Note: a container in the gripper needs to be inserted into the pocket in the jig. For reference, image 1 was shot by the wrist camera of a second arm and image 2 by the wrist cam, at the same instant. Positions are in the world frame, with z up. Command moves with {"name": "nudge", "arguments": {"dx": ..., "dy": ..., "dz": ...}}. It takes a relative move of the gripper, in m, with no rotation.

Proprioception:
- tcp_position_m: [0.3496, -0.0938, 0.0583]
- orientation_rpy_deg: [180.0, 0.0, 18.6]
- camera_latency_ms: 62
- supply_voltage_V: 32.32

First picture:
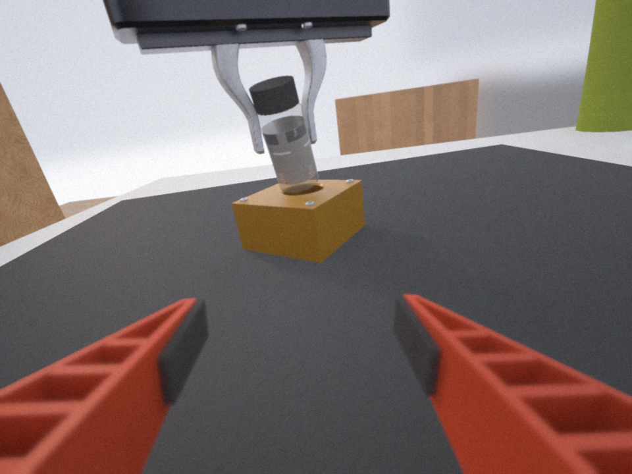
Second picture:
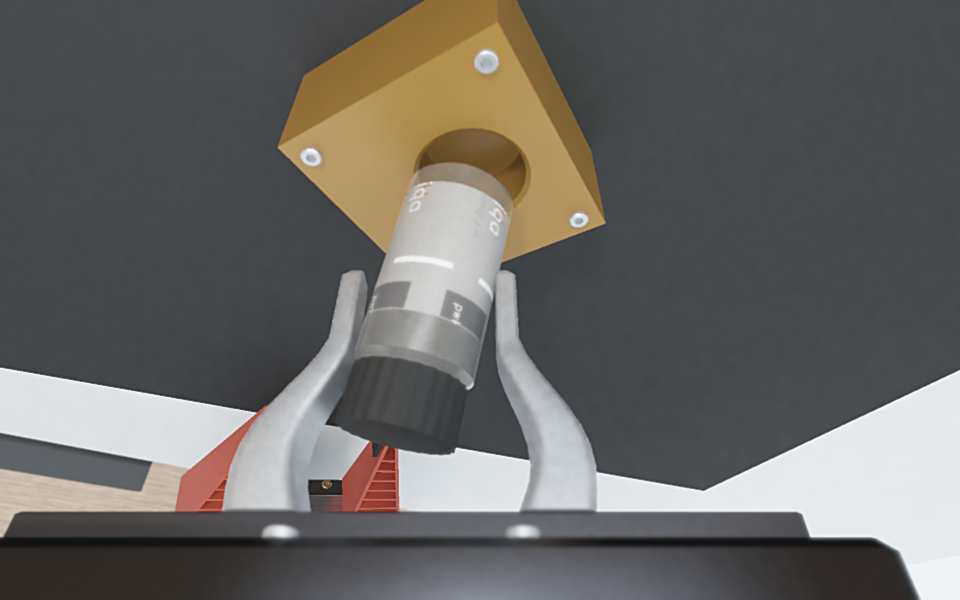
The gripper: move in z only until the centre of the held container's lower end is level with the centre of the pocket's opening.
{"name": "nudge", "arguments": {"dx": 0.0000, "dy": 0.0000, "dz": -0.0039}}
